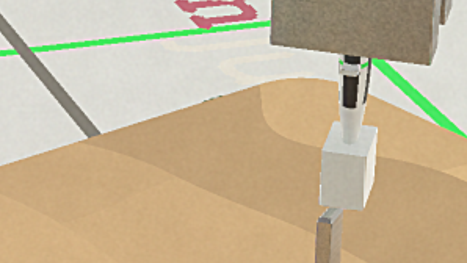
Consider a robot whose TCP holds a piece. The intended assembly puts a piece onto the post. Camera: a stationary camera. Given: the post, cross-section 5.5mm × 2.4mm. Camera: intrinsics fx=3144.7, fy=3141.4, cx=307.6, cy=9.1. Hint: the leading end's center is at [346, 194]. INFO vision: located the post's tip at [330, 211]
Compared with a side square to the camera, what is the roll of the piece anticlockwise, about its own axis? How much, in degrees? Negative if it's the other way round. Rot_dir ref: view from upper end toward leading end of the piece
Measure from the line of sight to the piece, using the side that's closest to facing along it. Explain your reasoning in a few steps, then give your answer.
Across its leading end, its midline runs from [324, 191] to [368, 197]
Square to the camera, that would run from [323, 192] to [368, 195]
So it's rolled about 8° clockwise
Answer: -8
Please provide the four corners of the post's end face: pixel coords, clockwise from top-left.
[329, 204], [341, 206], [330, 219], [318, 217]
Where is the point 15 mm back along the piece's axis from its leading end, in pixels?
[352, 103]
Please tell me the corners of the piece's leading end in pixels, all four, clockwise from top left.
[330, 175], [374, 182], [362, 212], [318, 206]
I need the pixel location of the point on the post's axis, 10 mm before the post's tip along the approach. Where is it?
[333, 150]
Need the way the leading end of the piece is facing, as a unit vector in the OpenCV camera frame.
[-0.05, 0.90, 0.43]
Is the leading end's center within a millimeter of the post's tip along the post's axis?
no
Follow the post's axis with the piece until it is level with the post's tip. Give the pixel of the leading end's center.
[345, 214]
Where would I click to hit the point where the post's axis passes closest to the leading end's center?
[331, 191]
